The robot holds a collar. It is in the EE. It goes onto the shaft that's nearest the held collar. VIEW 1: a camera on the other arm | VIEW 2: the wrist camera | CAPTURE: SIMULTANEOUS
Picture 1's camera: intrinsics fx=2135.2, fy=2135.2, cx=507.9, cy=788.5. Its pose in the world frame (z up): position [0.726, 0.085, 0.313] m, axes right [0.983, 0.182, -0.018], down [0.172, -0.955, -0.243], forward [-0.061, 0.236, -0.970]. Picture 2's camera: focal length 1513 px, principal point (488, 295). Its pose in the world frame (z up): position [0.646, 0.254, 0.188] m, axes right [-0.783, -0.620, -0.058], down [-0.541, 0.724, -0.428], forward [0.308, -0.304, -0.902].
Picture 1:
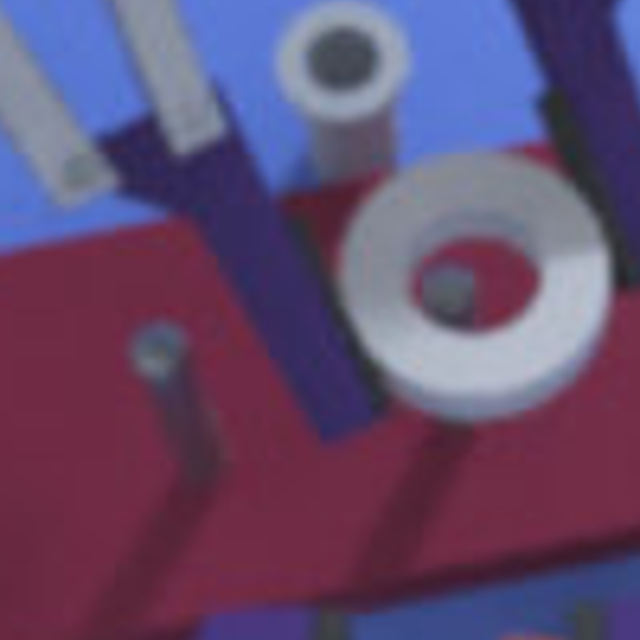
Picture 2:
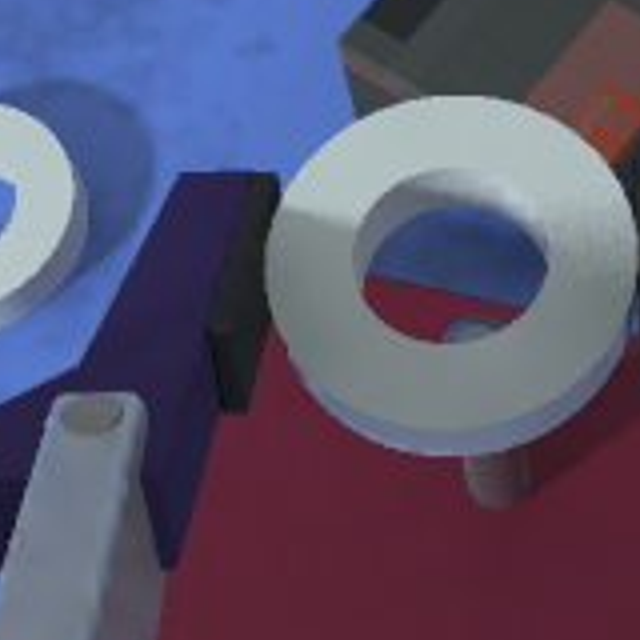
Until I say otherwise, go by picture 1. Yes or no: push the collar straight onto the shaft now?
Yes. It's lined up and straight, so push it straight on.

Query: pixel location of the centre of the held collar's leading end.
(476, 298)

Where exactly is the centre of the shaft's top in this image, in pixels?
(448, 283)

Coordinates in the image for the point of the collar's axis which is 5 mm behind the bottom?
(474, 280)

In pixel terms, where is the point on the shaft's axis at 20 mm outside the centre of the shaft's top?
(440, 207)

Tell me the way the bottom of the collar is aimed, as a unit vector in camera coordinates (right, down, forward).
[0.02, 0.24, 0.97]

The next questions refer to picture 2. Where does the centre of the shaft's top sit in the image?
(476, 344)

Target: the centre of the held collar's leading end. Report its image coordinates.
(456, 288)

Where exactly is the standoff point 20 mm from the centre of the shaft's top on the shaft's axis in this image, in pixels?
(461, 249)

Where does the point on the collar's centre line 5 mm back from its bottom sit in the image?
(452, 265)

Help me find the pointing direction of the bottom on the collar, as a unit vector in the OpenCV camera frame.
[0.05, 0.43, 0.90]

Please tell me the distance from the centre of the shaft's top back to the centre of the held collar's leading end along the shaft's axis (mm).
2.5

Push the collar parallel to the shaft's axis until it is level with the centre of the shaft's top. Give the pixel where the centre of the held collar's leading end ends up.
(458, 300)

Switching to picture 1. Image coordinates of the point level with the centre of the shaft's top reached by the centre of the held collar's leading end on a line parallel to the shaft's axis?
(476, 306)
